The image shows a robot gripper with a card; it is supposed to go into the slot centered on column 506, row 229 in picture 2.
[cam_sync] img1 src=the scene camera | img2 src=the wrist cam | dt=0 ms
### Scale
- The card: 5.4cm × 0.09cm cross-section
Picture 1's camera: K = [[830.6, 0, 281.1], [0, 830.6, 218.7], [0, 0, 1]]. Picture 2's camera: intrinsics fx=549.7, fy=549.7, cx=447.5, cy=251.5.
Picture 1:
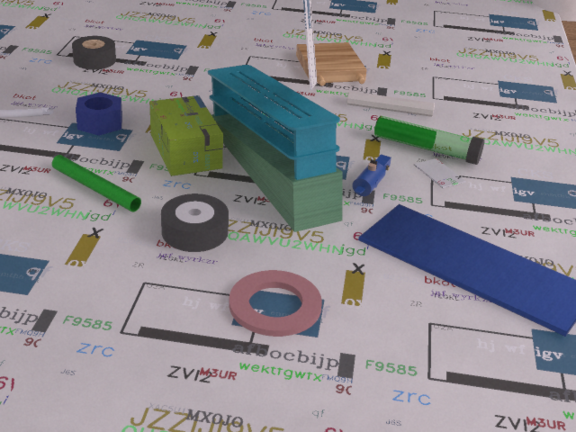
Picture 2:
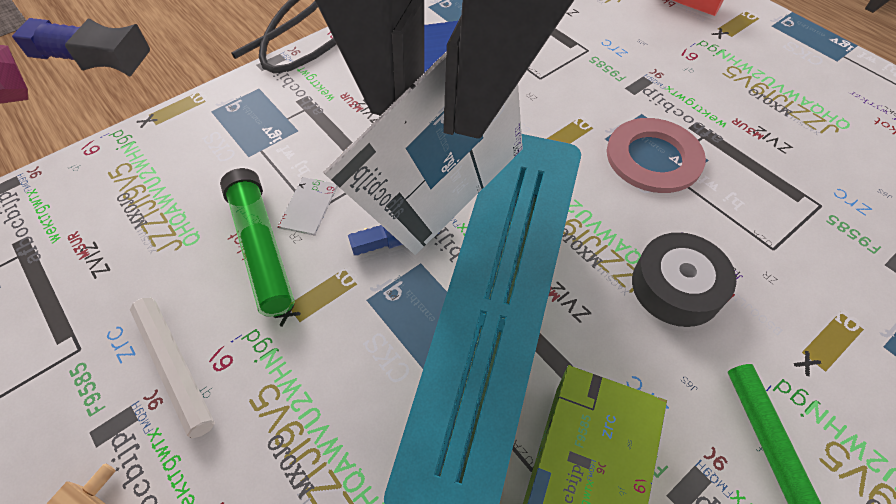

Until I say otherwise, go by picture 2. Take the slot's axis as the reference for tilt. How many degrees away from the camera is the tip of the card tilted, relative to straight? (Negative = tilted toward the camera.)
12°
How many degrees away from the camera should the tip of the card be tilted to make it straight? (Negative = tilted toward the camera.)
-12°
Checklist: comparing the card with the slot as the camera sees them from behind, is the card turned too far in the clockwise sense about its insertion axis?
Yes
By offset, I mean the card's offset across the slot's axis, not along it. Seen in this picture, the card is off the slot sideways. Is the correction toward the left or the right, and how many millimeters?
Toward the right, 14.0 mm
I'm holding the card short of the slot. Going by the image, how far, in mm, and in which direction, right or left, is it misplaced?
14.0 mm, left
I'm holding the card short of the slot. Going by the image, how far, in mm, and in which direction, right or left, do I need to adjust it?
14.0 mm, right
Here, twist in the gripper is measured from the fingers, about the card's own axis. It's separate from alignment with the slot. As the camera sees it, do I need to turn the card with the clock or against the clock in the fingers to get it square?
against
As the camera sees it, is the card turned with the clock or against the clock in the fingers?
with
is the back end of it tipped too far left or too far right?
left
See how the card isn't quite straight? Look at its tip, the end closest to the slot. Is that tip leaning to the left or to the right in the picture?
Right
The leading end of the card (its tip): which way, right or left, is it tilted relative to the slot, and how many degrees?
Right, 5°
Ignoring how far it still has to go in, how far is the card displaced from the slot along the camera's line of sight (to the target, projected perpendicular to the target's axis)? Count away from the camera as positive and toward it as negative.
+6.1 mm
